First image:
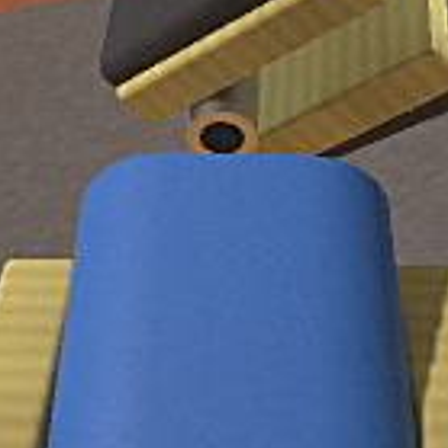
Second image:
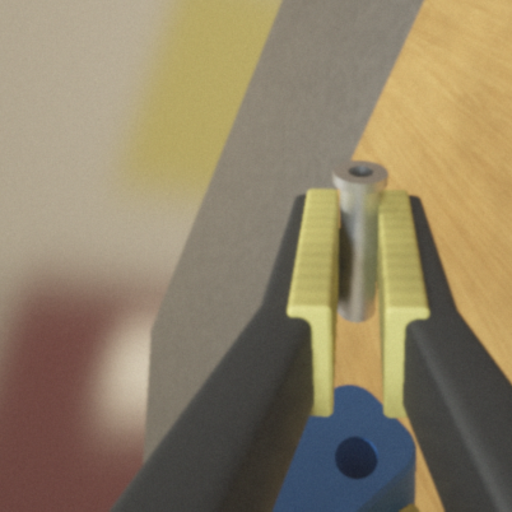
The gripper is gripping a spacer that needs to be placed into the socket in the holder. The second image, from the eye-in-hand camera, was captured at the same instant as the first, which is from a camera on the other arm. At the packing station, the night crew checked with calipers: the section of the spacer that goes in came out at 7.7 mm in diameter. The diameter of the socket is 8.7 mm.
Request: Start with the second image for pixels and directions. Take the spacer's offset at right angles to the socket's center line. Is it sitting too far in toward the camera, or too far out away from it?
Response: Too far out away from it
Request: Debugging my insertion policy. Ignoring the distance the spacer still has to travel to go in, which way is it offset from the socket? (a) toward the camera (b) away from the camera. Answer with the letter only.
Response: b
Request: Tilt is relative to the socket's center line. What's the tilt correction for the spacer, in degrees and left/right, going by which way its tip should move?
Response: 2.0° right
